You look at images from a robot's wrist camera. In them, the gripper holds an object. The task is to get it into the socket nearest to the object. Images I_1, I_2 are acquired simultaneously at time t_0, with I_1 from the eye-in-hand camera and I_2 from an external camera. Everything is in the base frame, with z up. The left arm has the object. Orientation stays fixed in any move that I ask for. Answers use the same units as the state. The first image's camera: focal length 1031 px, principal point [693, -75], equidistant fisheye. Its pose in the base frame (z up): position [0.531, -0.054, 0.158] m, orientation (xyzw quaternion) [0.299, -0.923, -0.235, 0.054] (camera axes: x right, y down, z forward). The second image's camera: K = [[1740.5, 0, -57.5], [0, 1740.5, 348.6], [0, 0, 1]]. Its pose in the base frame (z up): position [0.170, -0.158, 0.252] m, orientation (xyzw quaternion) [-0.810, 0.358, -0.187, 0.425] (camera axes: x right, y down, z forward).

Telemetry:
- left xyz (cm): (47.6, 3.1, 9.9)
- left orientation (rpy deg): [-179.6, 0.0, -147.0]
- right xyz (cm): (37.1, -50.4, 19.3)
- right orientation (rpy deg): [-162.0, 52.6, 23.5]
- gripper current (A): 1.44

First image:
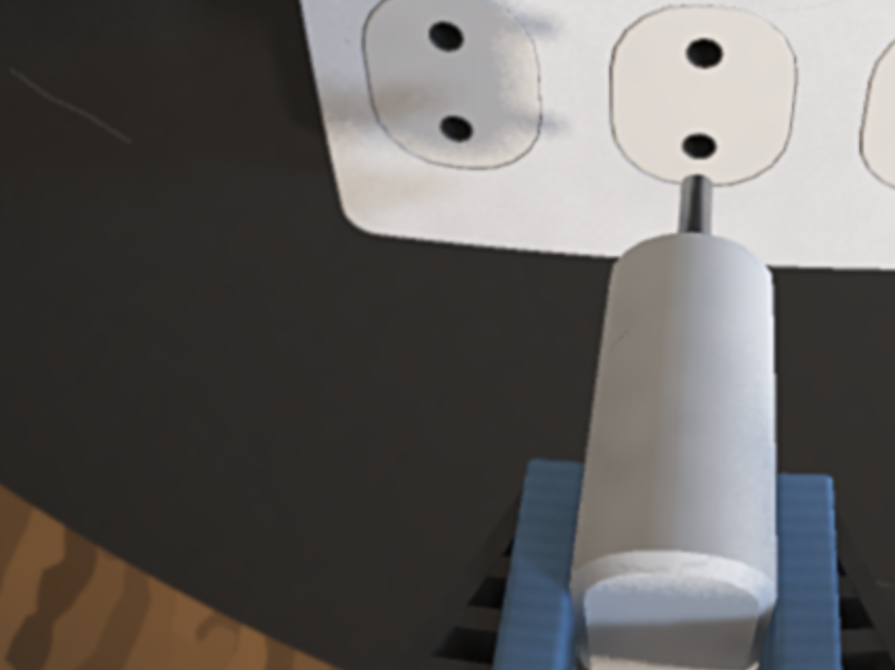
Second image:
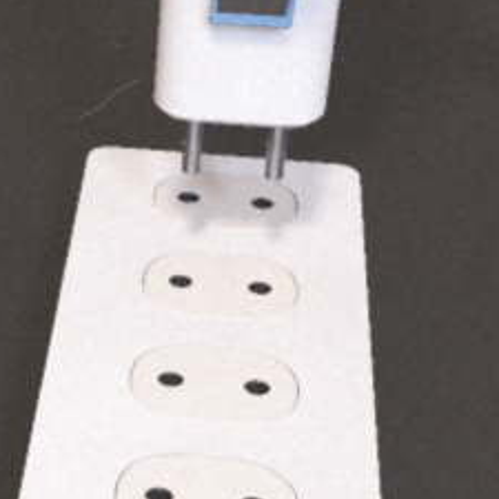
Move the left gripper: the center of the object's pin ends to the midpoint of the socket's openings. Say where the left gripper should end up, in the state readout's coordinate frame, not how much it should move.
(47.6, 3.1, 6.9)
